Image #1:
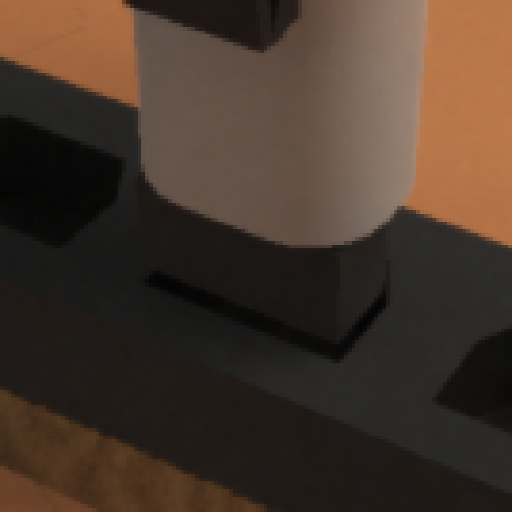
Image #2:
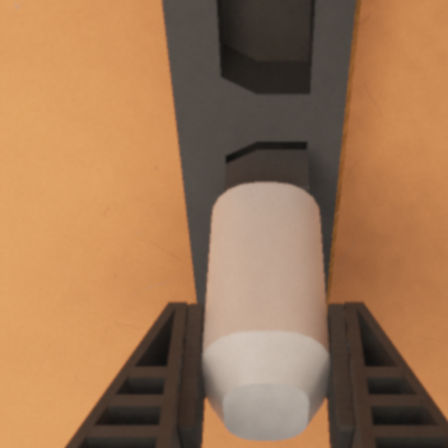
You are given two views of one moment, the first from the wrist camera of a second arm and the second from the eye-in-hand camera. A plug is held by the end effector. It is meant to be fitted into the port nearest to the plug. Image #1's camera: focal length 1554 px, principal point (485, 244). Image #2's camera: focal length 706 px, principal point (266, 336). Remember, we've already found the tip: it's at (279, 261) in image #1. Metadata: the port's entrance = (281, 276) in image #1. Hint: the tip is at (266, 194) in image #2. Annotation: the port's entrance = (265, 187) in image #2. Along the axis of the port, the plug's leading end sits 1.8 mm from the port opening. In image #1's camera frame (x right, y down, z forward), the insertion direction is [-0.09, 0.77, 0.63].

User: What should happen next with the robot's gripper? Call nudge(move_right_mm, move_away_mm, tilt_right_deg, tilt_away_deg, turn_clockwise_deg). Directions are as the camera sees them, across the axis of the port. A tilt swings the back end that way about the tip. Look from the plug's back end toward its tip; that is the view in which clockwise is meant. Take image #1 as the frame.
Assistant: nudge(0.1, -0.1, 0, 0, 0)
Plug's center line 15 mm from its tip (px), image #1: (280, 133)
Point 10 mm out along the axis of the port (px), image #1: (281, 194)
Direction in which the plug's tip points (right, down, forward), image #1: [-0.09, 0.77, 0.63]
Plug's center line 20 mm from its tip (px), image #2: (266, 270)
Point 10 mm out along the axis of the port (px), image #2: (266, 223)
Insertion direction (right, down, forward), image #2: [0.00, -0.78, 0.62]
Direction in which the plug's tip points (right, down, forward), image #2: [0.00, -0.78, 0.62]
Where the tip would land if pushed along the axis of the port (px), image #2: (265, 188)
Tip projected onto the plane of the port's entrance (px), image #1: (279, 276)
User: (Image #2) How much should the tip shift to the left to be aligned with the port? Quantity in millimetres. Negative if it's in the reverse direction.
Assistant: 0
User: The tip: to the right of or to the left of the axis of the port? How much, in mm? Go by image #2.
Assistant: 0 mm
